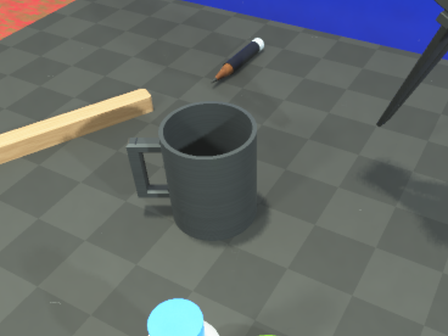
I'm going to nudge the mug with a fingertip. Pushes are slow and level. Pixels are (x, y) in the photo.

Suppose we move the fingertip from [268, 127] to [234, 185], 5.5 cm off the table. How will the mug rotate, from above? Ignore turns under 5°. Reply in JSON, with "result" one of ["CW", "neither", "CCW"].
{"result": "CW"}
